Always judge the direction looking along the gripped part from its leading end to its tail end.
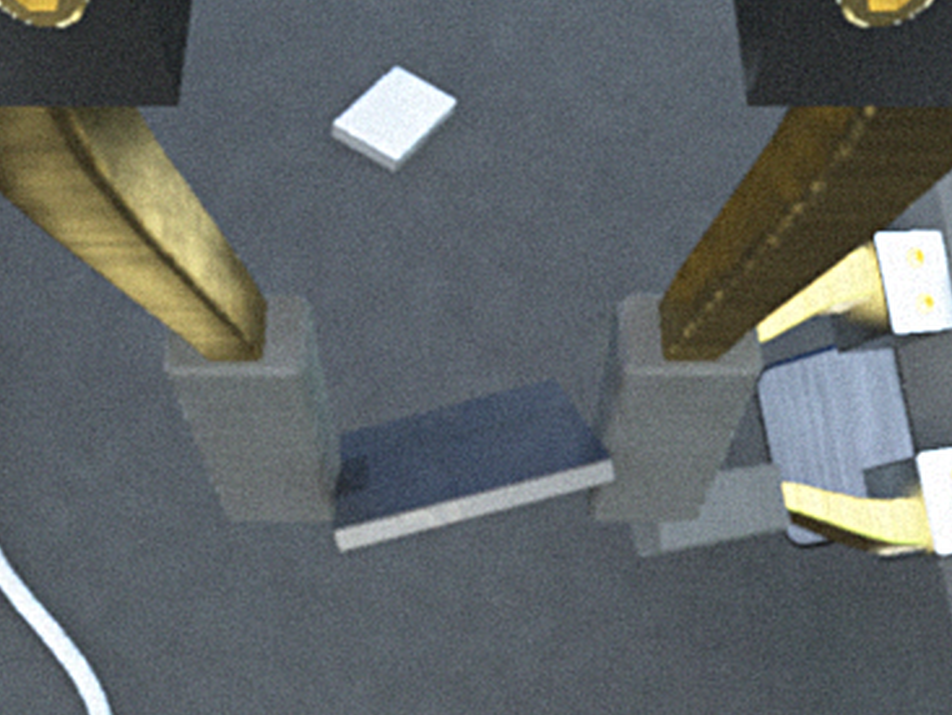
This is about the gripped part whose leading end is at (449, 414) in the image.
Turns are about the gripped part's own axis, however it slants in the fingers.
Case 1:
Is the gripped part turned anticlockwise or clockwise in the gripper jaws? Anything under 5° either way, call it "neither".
clockwise
